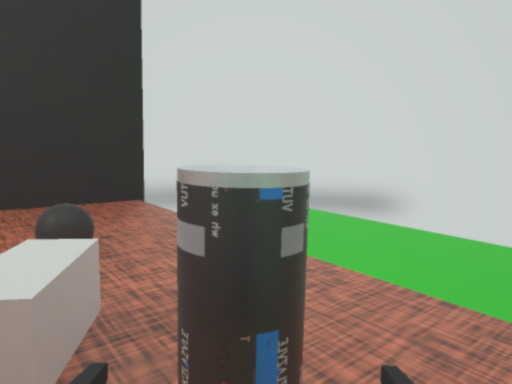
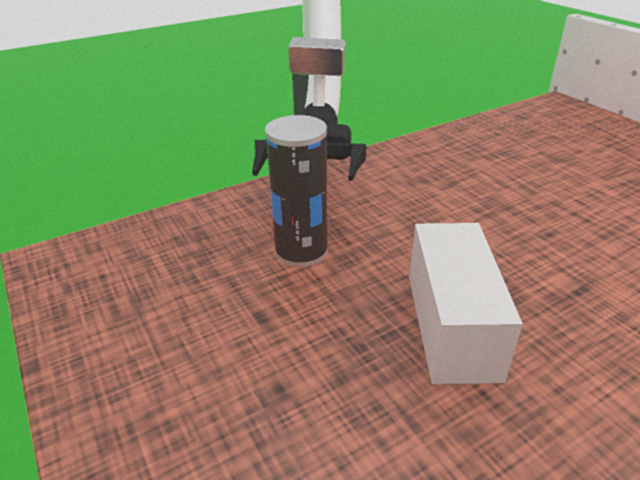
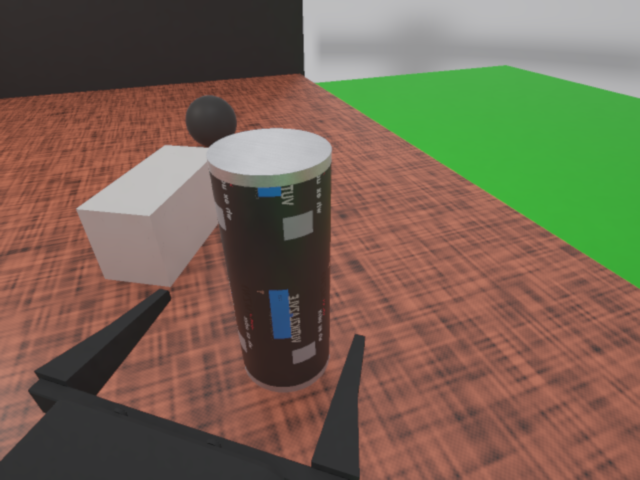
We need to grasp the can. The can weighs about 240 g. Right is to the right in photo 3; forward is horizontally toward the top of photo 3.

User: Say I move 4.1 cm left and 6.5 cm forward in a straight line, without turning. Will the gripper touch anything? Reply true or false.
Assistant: true
